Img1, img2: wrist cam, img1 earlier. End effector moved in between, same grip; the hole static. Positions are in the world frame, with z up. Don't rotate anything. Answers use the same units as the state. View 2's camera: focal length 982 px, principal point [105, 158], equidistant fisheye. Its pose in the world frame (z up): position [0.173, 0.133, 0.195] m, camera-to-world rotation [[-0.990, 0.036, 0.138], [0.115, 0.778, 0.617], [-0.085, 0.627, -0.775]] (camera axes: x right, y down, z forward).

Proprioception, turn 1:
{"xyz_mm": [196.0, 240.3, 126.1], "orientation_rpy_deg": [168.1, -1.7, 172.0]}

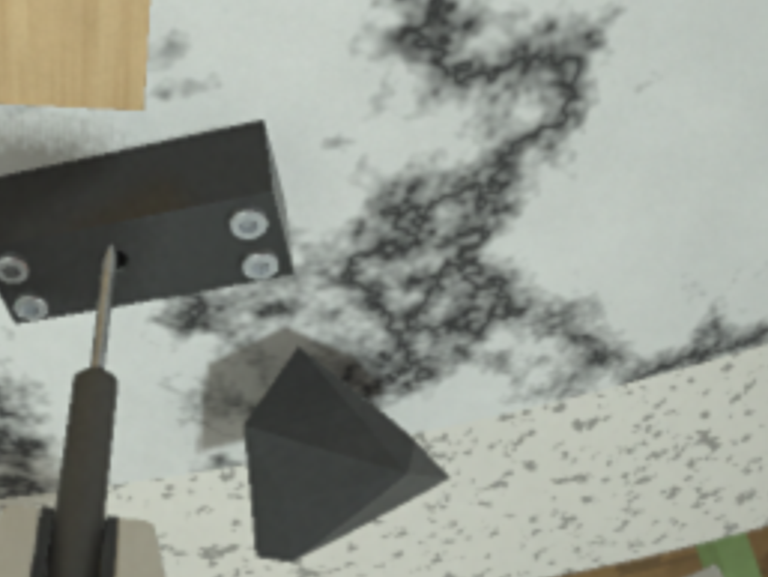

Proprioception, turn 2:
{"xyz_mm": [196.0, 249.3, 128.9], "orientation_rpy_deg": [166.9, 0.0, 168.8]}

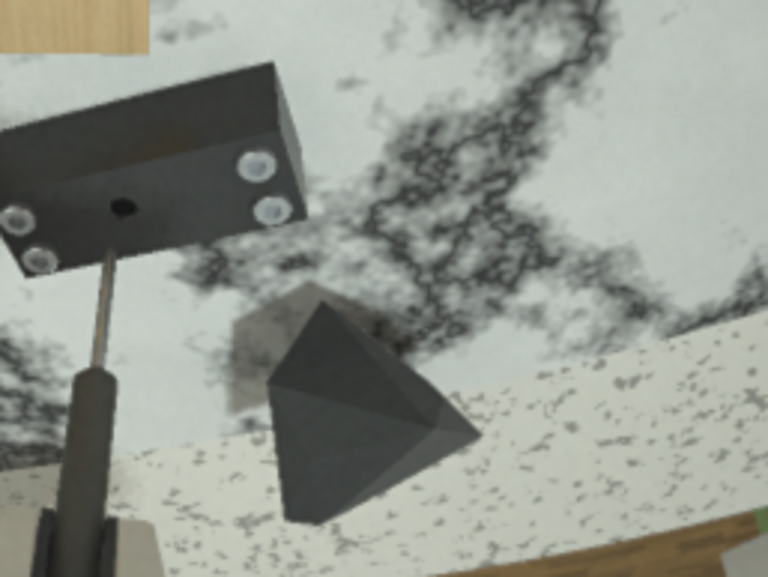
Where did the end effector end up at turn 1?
[196.0, 240.3, 126.1]

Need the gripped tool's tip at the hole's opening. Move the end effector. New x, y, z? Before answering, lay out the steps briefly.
Now at [196.0, 249.3, 128.9]
Move by [-1.5, -1.2, -7.6]
x: 196.0 - 1.5 = 194.5
y: 249.3 - 1.2 = 248.1
z: 128.9 - 7.6 = 121.3
Final answer: [194.5, 248.1, 121.3]

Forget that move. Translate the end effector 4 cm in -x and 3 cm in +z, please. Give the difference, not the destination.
[-40.0, 0.0, 30.0]

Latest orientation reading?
[166.9, 0.0, 168.8]
